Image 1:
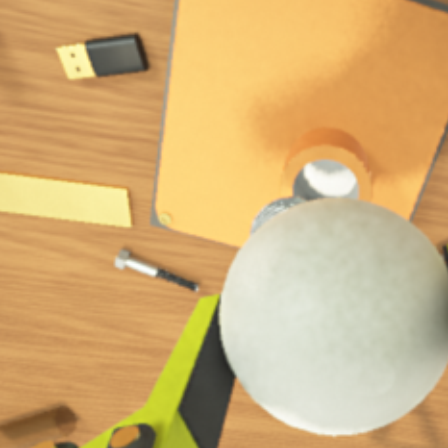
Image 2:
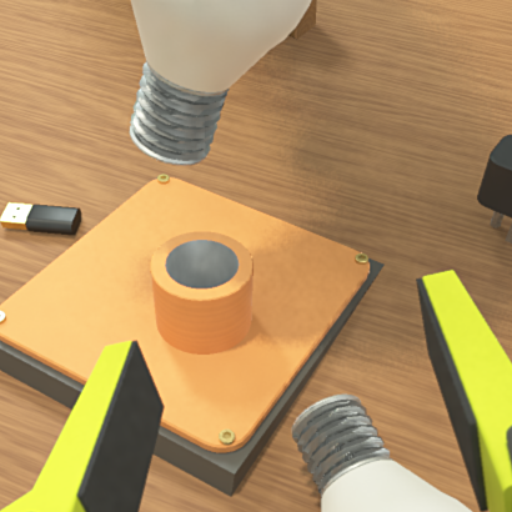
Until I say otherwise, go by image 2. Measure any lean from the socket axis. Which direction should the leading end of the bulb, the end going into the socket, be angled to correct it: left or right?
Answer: right

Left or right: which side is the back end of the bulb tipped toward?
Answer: Right

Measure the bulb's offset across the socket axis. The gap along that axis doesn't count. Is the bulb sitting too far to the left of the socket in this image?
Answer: Yes

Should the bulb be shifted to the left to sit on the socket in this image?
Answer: No

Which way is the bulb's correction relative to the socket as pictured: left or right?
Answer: Right

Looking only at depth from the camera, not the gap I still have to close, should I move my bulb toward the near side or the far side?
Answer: Toward the near side.

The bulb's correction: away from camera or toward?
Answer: Toward the camera.
